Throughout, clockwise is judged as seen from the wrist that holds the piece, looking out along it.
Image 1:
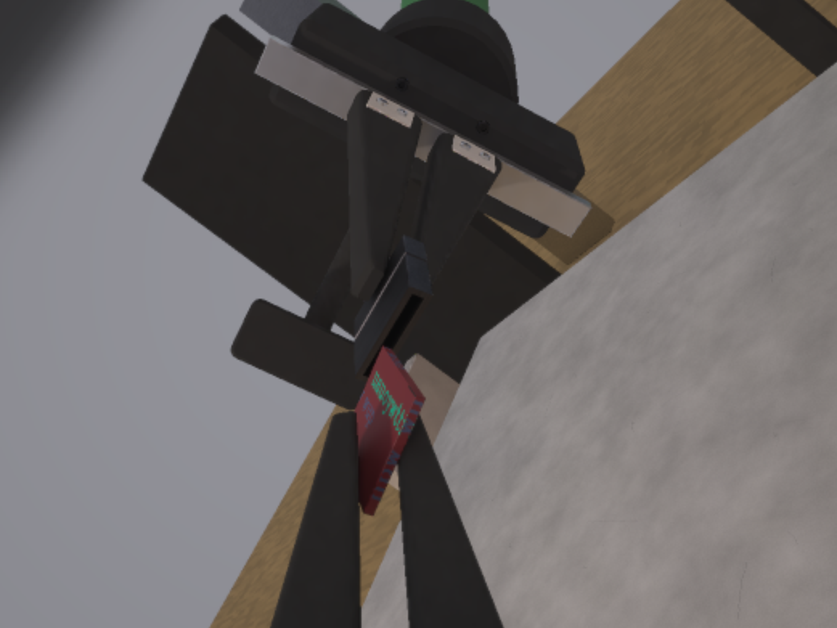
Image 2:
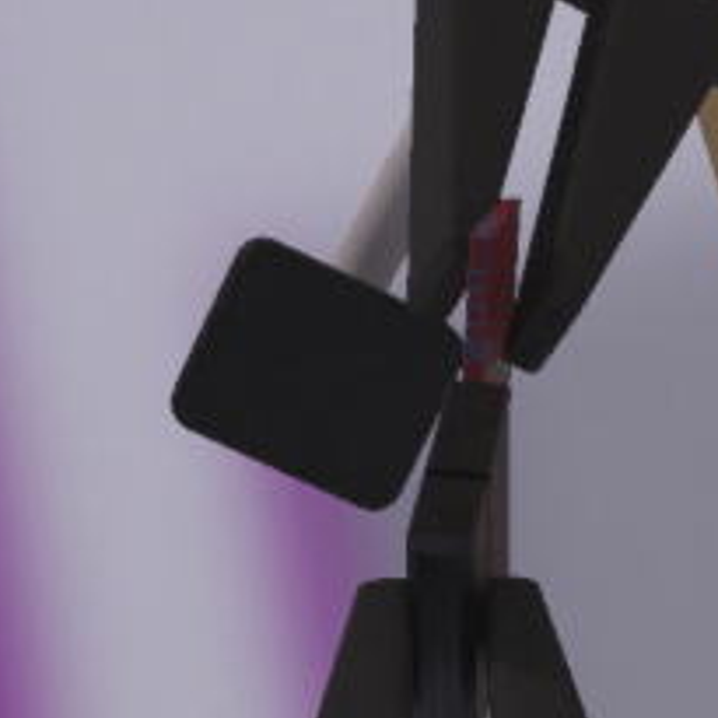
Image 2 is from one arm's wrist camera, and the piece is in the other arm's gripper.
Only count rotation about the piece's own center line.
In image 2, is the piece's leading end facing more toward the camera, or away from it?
Toward
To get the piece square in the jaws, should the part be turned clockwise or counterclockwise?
Counterclockwise
